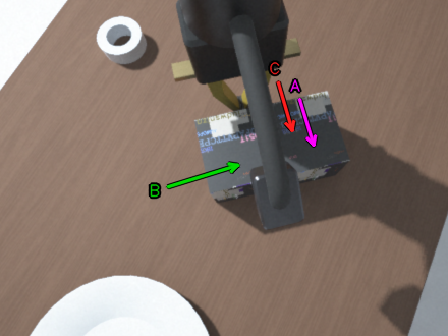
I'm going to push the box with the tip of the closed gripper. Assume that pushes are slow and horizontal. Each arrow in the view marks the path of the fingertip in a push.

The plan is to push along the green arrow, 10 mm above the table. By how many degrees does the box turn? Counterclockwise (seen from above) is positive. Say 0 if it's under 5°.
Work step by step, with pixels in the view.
The push goes from (168, 186) to (237, 165).
In the view, it goes mostly right.
The center of mass is at (269, 149). Projected to the push's height, it's at (268, 155).
The push's line passes through the center of mass.
Pushing right, through the center of mass, slides it with almost no turn.
Answer: 0
